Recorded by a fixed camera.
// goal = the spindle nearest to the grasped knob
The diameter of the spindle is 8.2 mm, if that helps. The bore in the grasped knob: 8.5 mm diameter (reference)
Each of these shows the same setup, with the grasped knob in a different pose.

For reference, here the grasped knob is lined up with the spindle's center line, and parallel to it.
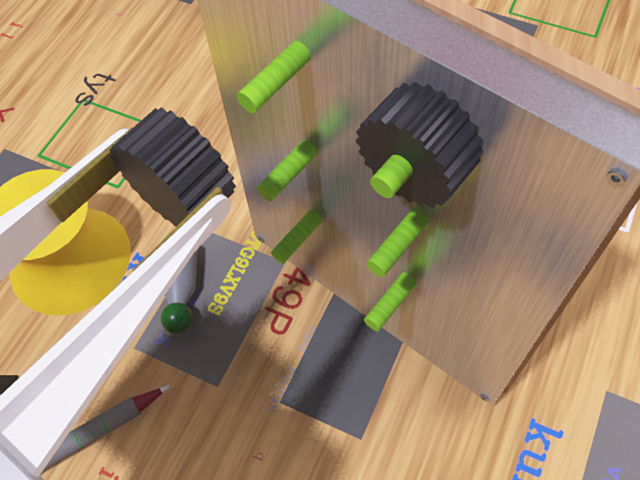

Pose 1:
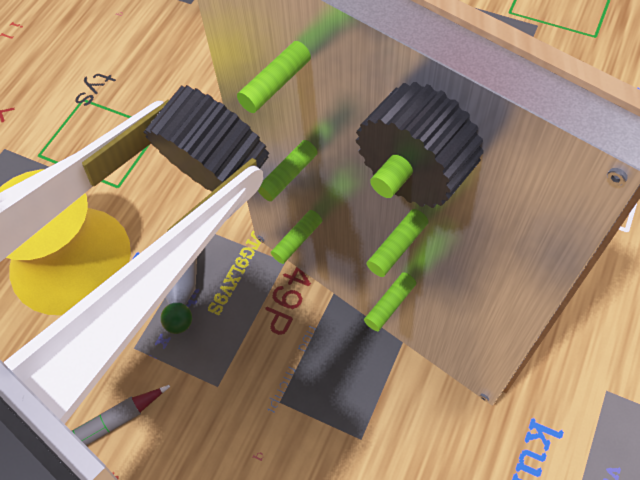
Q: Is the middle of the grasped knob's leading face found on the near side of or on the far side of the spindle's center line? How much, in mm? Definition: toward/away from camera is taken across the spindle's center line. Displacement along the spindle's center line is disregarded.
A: 1 mm to the near side
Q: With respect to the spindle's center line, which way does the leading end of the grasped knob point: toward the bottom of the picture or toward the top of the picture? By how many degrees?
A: 8° up
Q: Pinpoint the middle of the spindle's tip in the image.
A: (246, 103)
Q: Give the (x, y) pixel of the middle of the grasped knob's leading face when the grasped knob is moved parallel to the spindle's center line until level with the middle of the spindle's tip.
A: (247, 101)
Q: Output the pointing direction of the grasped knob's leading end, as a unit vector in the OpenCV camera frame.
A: [0.57, -0.80, 0.20]

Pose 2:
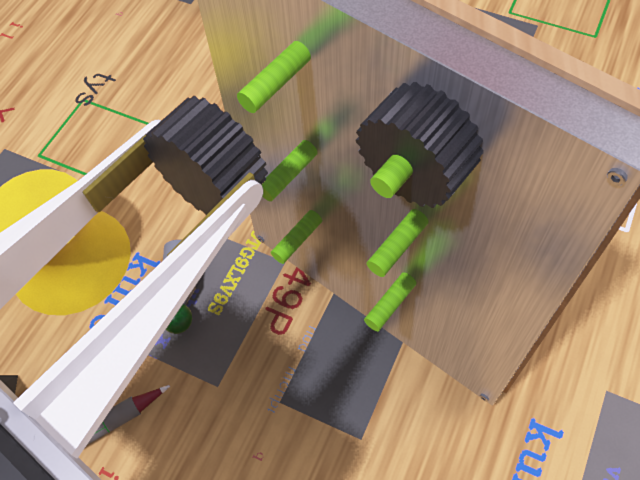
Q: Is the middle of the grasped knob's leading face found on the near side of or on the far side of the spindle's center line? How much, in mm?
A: 2 mm to the near side
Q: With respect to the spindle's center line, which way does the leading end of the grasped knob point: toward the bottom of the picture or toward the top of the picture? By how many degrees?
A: 0°
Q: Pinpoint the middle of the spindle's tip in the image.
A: (246, 103)
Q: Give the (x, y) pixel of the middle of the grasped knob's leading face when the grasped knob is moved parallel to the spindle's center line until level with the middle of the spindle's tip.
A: (257, 110)
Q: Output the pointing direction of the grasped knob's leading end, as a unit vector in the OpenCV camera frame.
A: [0.62, -0.69, 0.38]

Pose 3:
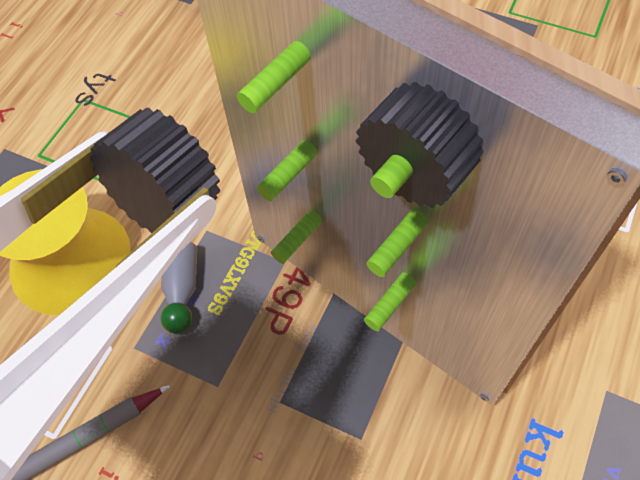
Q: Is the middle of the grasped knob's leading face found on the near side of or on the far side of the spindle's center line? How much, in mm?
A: 2 mm to the near side
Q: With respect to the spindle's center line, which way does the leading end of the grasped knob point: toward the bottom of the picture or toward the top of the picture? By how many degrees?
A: 3° down
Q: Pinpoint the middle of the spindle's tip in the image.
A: (246, 103)
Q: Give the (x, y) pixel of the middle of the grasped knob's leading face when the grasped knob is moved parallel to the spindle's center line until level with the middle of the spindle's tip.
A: (243, 95)
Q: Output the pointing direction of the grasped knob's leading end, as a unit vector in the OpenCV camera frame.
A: [0.58, -0.63, 0.51]

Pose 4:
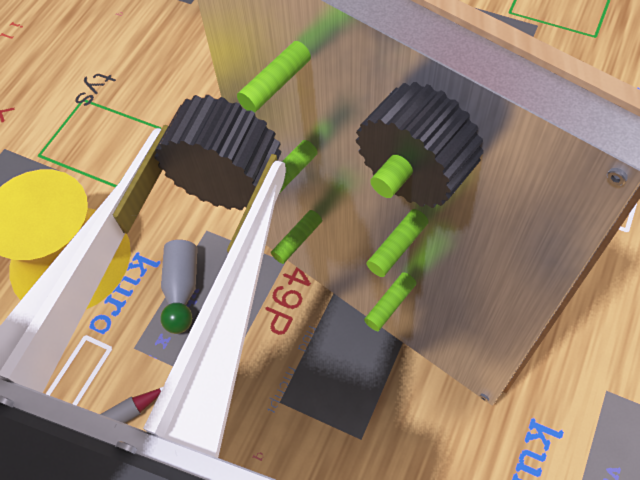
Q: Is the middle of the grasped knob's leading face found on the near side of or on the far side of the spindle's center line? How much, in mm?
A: 0 mm
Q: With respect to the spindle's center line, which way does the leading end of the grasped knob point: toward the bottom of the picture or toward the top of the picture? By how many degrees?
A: 16° up
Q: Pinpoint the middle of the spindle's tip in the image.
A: (246, 103)
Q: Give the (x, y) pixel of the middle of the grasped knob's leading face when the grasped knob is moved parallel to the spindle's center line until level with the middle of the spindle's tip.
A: (253, 110)
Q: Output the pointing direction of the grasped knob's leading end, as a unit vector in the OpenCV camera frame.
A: [0.34, -0.84, 0.43]

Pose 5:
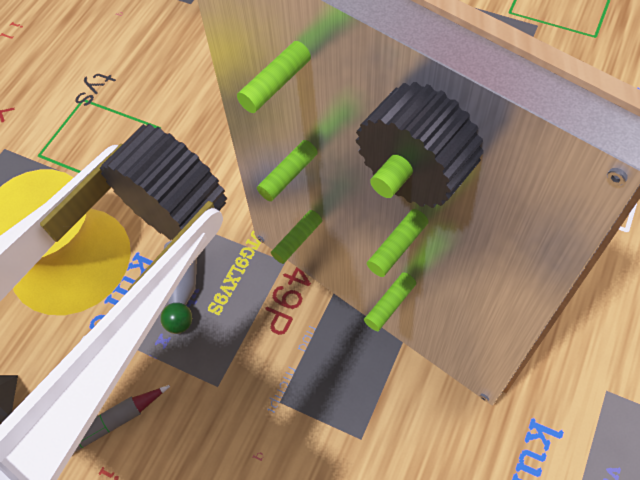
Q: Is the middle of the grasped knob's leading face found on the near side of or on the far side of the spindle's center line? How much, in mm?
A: 2 mm to the far side
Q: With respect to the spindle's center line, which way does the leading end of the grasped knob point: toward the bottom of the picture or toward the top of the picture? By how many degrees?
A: 3° up
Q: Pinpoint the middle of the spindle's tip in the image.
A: (246, 103)
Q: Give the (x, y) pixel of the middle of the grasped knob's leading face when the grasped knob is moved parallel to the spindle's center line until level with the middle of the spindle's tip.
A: (246, 107)
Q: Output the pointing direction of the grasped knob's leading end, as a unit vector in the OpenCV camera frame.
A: [0.60, -0.73, 0.33]

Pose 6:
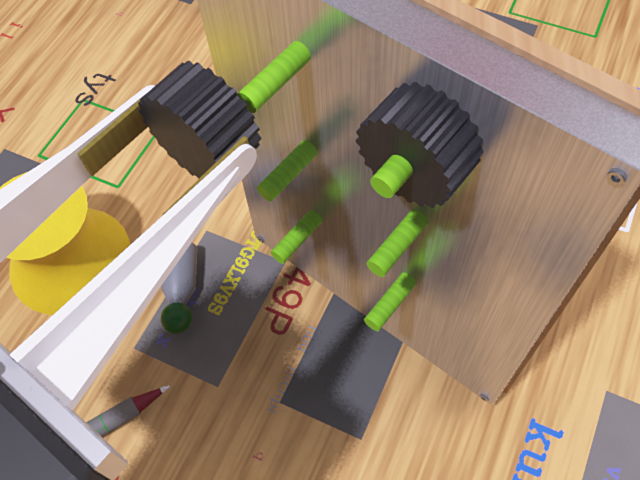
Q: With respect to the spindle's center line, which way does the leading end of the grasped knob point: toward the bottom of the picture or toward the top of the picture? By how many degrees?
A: 0°
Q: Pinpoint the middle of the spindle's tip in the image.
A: (246, 103)
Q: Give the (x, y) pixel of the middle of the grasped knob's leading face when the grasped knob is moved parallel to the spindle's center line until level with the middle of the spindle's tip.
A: (236, 91)
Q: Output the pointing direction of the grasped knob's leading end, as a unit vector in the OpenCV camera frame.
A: [0.63, -0.69, 0.36]

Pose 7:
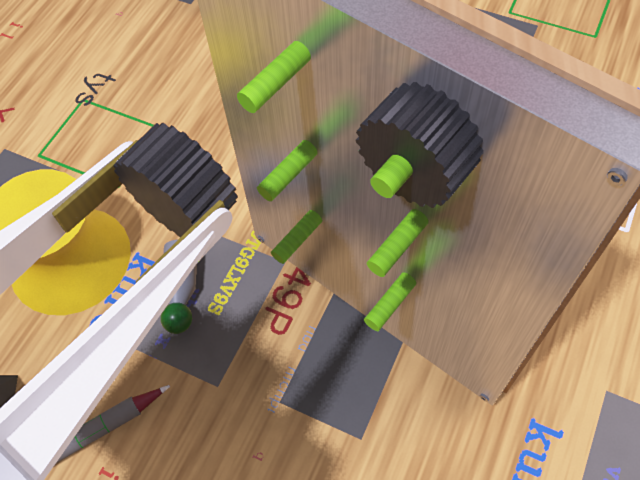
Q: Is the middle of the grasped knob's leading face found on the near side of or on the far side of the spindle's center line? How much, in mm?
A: 5 mm to the far side
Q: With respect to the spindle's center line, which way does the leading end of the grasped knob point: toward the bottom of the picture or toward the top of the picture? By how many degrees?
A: 2° up
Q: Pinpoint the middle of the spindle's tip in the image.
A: (246, 103)
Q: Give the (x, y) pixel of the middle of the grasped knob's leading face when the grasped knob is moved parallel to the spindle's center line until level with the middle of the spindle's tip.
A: (248, 114)
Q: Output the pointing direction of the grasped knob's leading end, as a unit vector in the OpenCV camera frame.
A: [0.60, -0.72, 0.35]
